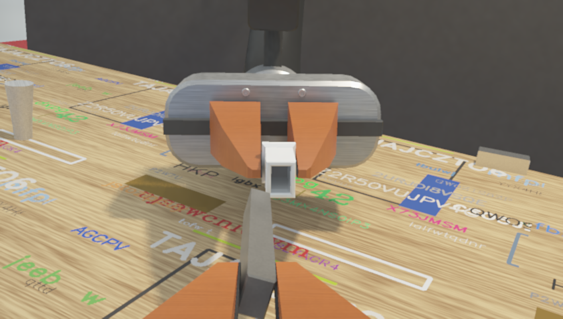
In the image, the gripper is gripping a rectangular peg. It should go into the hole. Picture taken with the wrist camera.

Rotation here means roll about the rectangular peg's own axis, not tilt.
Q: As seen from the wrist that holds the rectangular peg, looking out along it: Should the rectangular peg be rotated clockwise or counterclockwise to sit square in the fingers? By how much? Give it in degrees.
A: counterclockwise, 16°
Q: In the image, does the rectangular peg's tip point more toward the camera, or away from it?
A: away
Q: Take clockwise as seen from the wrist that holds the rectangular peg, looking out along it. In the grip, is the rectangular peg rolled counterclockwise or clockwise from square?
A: clockwise
